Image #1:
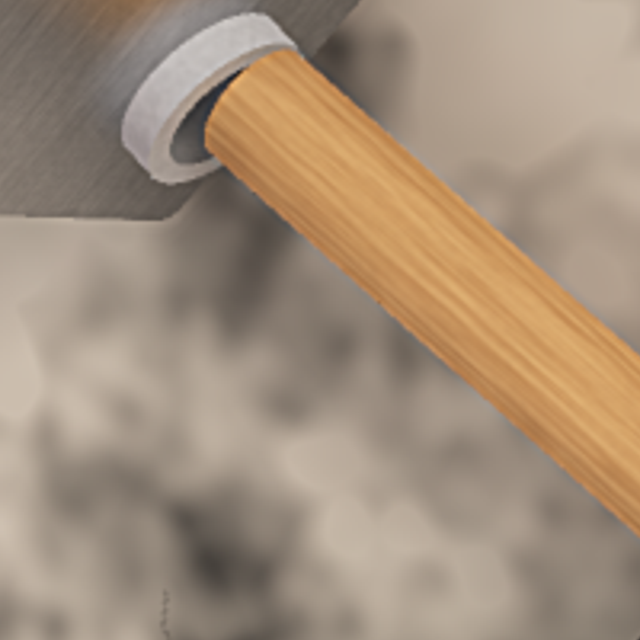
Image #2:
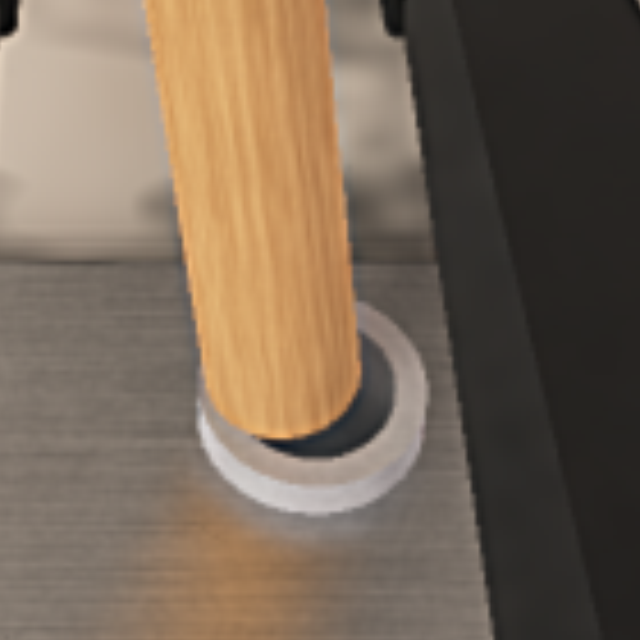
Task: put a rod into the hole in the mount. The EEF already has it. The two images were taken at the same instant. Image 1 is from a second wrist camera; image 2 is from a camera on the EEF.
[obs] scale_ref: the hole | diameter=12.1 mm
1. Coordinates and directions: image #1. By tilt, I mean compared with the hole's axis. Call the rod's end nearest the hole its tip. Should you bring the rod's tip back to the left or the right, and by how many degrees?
The right, 5.7°

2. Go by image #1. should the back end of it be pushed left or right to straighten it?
left

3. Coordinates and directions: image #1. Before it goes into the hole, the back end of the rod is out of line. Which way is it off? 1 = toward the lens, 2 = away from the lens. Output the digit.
1

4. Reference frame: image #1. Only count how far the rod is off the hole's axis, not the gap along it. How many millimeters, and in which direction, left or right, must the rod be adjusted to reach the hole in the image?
2.3 mm, left

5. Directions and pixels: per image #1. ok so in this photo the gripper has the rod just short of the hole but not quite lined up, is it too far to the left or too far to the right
too far to the right

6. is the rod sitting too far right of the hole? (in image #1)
yes
